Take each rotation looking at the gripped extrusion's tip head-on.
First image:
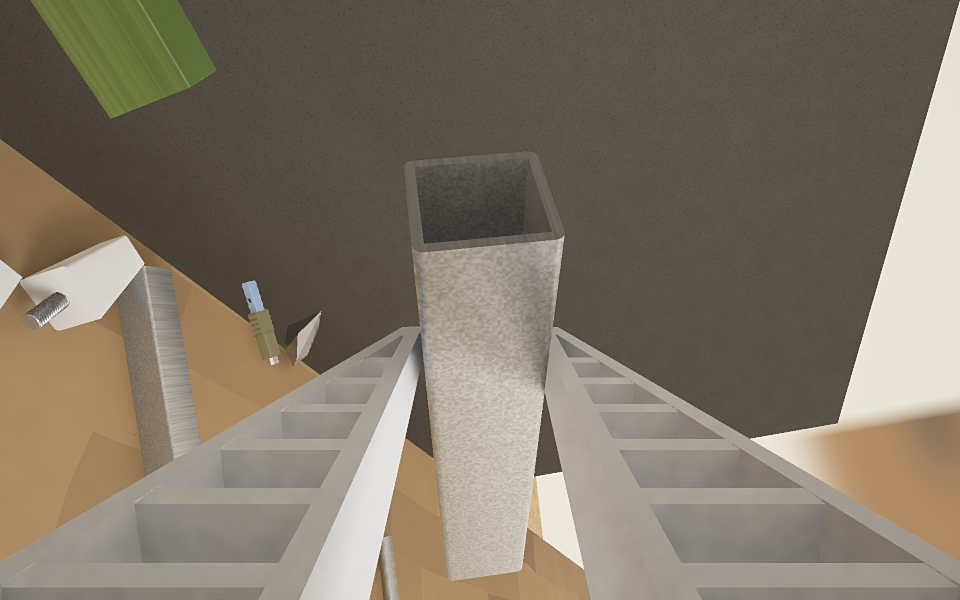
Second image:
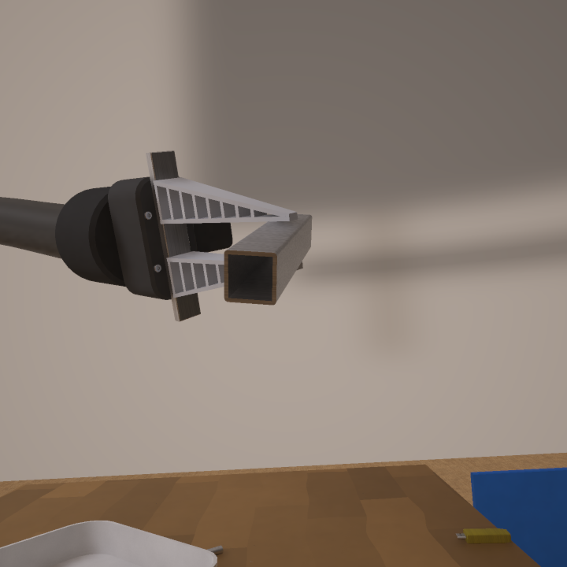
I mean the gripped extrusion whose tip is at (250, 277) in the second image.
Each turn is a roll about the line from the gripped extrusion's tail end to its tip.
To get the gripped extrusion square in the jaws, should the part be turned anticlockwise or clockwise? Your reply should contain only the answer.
Anticlockwise
